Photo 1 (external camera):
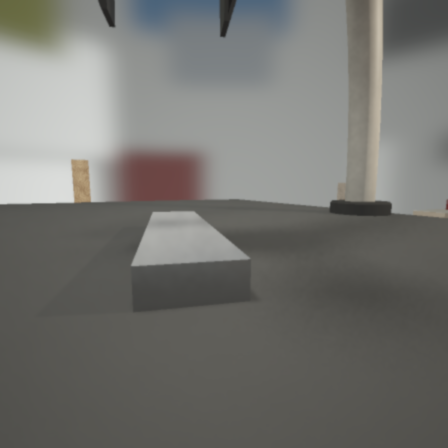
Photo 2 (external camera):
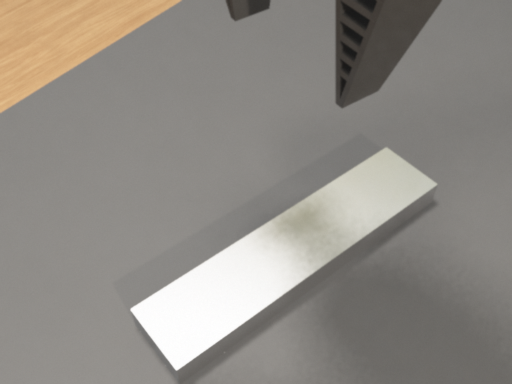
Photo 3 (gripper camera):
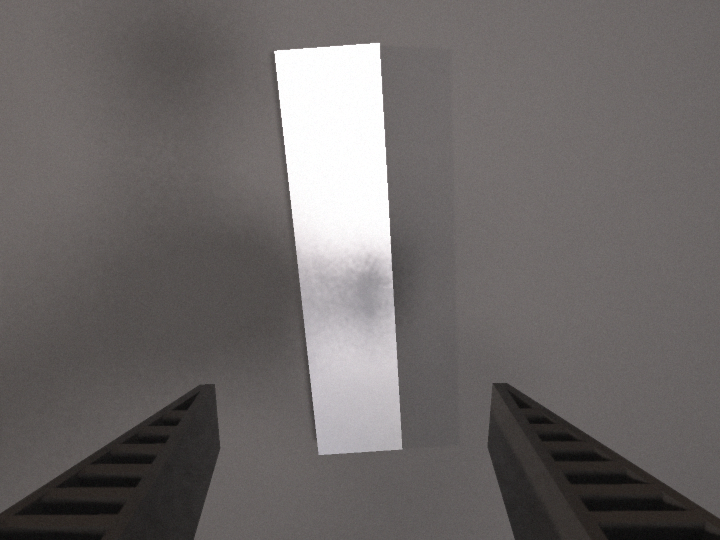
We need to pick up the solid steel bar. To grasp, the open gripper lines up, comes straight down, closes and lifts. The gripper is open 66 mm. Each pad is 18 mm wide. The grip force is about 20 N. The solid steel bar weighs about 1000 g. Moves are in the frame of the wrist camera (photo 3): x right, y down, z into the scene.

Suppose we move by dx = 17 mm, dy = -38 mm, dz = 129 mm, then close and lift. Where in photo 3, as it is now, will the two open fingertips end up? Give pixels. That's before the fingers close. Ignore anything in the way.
(321, 264) and (463, 264)

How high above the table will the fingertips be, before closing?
7 mm

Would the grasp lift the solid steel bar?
No

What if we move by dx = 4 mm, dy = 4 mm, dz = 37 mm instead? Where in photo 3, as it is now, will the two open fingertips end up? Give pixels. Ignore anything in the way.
(262, 398) and (477, 397)

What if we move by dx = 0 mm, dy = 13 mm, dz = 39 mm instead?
(248, 426) and (461, 425)

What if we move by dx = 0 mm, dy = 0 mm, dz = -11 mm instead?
(205, 429) and (500, 427)
